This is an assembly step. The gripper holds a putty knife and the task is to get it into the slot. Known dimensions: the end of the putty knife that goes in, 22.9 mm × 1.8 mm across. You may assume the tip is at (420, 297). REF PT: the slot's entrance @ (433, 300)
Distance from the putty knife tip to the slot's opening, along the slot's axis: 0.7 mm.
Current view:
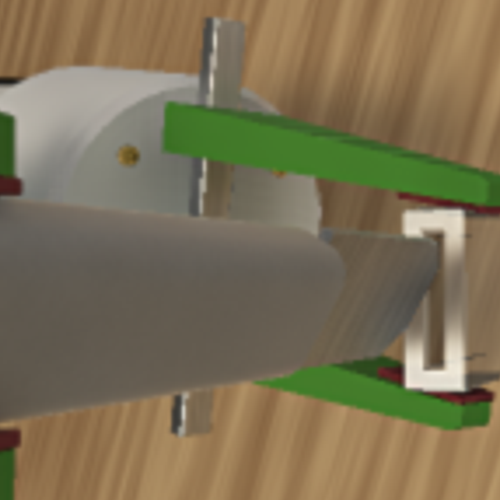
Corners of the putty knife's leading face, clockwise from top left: (434, 266), (438, 268), (407, 328), (403, 325)
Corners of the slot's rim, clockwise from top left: (426, 234), (440, 234), (441, 365), (427, 365)
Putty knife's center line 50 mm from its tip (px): (280, 301)
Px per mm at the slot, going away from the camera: 5.2
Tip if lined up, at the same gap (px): (432, 300)
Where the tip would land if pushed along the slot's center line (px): (422, 297)
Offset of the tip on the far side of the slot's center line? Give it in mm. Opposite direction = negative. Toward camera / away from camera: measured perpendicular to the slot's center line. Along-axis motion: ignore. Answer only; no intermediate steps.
2
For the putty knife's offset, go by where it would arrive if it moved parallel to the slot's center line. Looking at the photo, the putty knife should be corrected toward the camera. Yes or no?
Yes
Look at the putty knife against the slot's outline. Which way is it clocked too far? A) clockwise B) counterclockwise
A
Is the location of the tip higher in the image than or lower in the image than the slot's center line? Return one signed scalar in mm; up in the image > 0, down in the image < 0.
1
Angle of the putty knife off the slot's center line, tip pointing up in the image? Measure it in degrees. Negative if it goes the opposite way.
-1
